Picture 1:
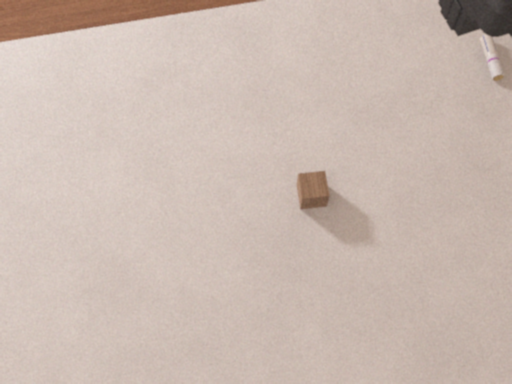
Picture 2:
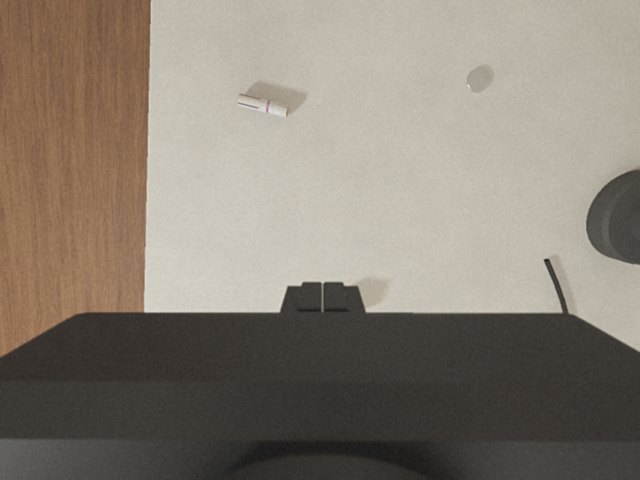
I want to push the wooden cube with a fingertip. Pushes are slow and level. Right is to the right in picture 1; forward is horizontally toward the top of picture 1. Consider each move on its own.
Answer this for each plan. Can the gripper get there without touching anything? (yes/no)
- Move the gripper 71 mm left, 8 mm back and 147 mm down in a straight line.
yes
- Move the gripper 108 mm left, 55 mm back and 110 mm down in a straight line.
yes
